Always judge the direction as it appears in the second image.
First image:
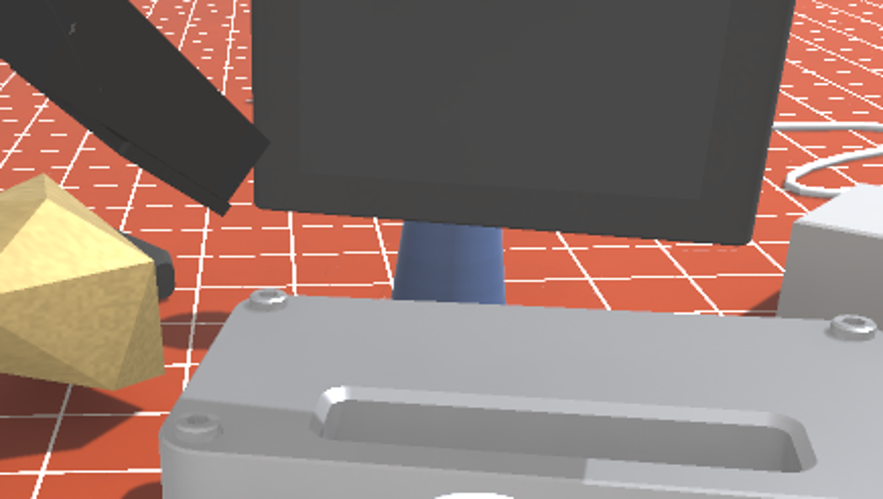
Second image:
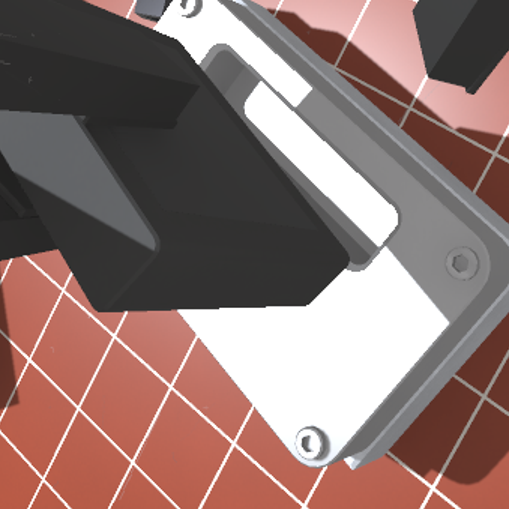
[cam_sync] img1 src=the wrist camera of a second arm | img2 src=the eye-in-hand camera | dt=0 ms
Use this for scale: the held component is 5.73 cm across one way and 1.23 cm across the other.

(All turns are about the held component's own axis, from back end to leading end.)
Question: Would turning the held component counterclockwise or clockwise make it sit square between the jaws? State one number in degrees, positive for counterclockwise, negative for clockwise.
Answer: 5
